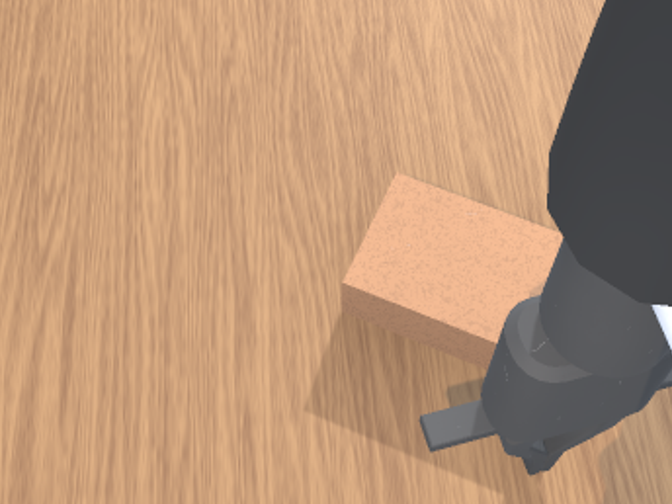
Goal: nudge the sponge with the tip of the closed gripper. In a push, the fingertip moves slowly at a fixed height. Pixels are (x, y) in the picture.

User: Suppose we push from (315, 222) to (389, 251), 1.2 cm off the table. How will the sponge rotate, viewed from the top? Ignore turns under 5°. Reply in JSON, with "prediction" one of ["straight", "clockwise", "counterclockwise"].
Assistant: {"prediction": "straight"}

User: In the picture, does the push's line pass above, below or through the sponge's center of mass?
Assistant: Through it

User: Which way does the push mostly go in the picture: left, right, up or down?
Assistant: right
